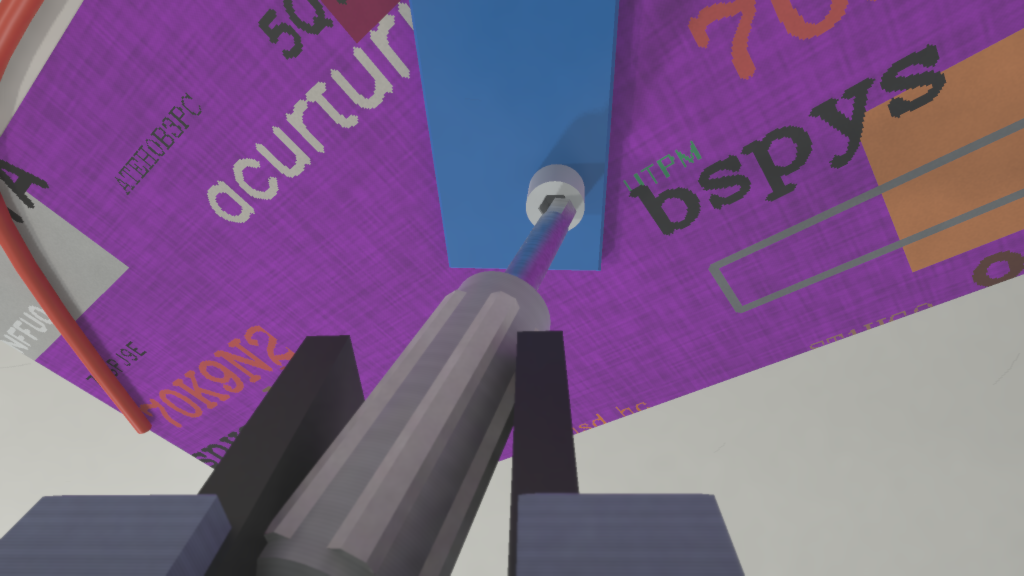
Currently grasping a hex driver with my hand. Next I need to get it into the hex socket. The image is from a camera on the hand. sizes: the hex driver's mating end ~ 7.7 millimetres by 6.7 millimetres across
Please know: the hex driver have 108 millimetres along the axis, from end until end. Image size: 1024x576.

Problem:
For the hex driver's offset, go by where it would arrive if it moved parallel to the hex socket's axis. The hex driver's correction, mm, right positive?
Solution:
-2.0 mm
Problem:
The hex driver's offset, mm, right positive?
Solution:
2.0 mm
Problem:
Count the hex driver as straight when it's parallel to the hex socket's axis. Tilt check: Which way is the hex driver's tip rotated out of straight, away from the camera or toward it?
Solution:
The tip is rotated 5° away from the camera.
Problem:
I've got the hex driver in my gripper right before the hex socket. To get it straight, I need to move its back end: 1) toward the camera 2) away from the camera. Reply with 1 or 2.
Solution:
2
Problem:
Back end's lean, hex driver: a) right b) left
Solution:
b
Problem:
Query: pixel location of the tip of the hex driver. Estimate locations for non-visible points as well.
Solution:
[562, 209]
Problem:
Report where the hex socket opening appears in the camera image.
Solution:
[555, 208]
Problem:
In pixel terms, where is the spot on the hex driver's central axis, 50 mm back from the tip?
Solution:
[501, 315]
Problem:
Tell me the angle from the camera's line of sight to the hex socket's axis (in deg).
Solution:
29 degrees
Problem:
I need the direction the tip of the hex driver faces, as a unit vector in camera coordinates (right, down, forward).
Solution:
[0.32, -0.52, 0.79]
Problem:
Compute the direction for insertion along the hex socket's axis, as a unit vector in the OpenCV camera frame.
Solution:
[0.12, -0.62, 0.78]
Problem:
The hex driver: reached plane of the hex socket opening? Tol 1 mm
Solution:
yes
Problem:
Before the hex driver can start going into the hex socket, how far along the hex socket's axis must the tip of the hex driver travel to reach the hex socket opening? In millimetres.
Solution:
0.8 mm
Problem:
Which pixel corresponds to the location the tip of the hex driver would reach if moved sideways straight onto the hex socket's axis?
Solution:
[554, 209]
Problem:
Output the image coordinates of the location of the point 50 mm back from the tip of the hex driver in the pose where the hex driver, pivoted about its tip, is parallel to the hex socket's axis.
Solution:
[554, 339]
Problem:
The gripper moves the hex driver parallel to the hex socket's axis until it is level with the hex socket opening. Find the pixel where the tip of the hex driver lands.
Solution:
[562, 208]
